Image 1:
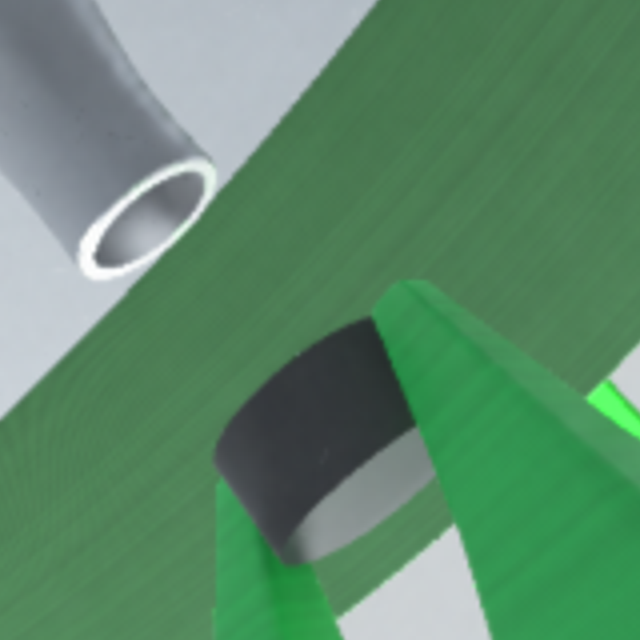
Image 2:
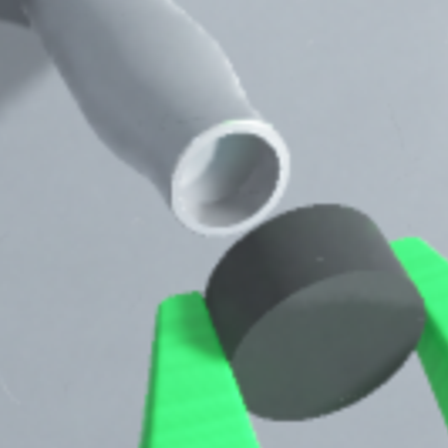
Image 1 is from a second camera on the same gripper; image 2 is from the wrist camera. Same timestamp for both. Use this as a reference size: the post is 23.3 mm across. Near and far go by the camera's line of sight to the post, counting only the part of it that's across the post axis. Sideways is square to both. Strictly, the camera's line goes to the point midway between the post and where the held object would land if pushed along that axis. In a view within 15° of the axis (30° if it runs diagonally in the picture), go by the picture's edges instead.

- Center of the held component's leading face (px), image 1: [309, 396]
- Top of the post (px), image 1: [150, 221]
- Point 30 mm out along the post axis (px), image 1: [285, 385]
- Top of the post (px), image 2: [231, 181]
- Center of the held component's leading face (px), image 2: [295, 280]
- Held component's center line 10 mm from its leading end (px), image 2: [317, 324]
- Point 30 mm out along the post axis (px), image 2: [298, 265]
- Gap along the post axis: 33 mm
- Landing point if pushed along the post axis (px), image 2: [220, 184]
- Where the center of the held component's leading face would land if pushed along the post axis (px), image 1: [156, 211]
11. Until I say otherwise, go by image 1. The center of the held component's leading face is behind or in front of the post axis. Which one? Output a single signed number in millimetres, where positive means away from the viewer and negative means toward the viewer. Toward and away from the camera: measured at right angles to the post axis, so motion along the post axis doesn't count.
-1
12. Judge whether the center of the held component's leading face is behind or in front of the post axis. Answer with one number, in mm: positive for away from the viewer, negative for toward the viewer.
-1
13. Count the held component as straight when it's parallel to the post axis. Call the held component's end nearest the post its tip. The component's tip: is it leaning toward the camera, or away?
away
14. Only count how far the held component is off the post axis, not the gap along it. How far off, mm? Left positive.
-1 mm
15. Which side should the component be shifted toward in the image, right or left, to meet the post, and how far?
Left, 1 mm
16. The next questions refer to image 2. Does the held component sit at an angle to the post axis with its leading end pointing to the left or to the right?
Right
